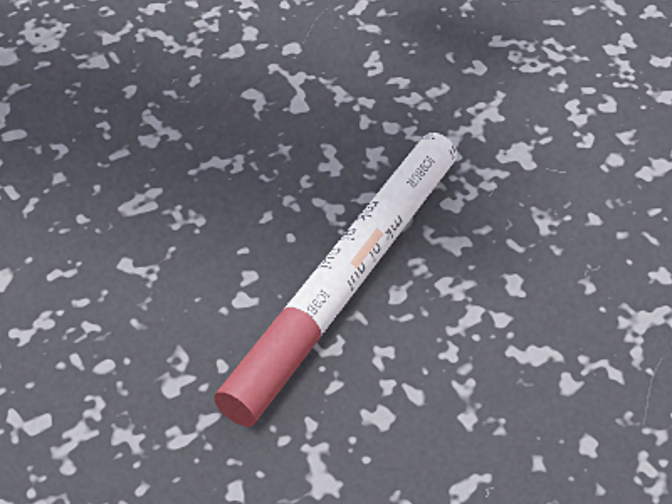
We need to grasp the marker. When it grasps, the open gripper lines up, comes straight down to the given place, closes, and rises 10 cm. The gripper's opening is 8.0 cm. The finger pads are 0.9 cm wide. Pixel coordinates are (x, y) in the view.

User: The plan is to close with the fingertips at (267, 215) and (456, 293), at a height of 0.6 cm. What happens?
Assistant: It's held firmly, and lifts cleanly.
